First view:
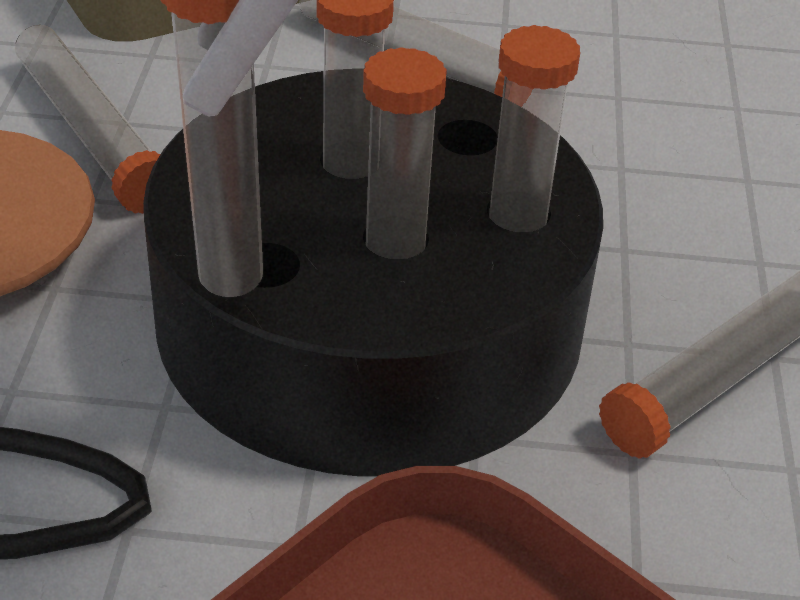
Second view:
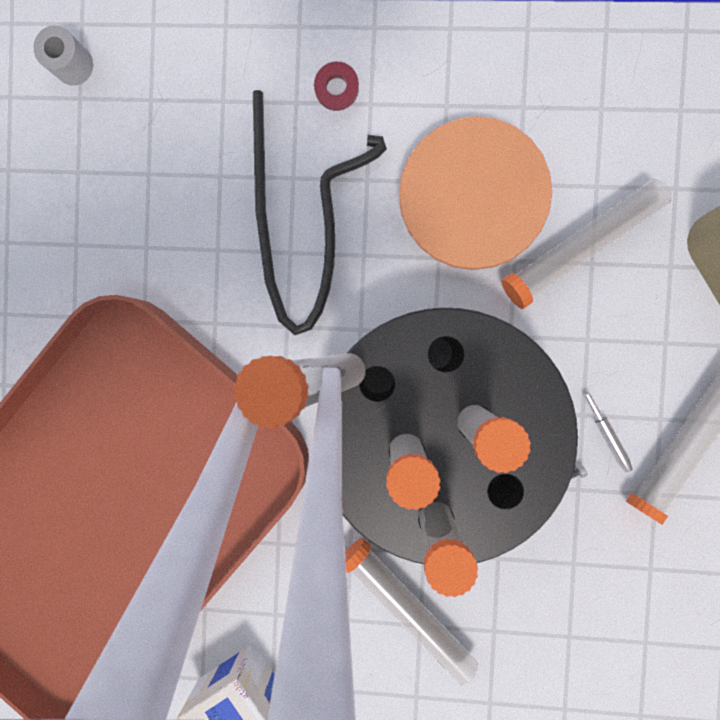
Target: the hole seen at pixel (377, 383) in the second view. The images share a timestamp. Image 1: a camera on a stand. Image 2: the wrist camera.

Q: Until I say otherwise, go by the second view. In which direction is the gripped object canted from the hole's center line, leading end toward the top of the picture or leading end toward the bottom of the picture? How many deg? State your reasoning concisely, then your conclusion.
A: Leading end at [348, 370]
50 mm back along its center line: [319, 378]
If it were straight, that would be at [339, 376]
The difference has a component of 1.7 px toward the bottom of the picture
At about 2.52 px/mm, that's 1.7 / 2.52 = 0.7 mm
Its tail end leans asin(0.7 / 50) = 1° that way, so its leading end points toward the top of the picture
Final answer: Up, 1°
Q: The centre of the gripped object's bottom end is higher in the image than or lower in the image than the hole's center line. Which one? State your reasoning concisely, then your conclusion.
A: Leading end at [348, 370], hole at [377, 383]
Gap along the axis ≈ 8.4 mm
Pushed straight in, it lands at [350, 369]
Its miss has a component of 14.4 px toward the top of the picture
Scale that way ≈ 1.93 px/mm
Offset = 14.4 / 1.93 = 7.5 mm
Final answer: Higher
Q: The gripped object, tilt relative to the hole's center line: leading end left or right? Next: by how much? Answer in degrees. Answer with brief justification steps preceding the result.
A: Leading end at [348, 370]
50 mm back along its center line: [319, 378]
If it were straight, that would be at [339, 376]
The difference has a component of 20.2 px left
At about 2.52 px/mm, that's 20.2 / 2.52 = 8.0 mm
Its tail end leans asin(8.0 / 50) = 9° that way, so its leading end points right
Final answer: Right, 9°
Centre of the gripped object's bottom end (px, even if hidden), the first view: [230, 274]
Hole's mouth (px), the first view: [265, 264]
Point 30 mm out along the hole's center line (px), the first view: [263, 178]
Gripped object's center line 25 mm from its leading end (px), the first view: [226, 210]
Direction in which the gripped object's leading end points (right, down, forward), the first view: [-0.05, 0.62, 0.79]
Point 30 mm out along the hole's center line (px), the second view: [376, 389]
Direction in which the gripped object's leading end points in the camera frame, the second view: [0.21, -0.04, 0.98]
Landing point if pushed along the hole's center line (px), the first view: [232, 297]
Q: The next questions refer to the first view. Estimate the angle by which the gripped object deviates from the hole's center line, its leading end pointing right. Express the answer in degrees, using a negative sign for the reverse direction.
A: 1
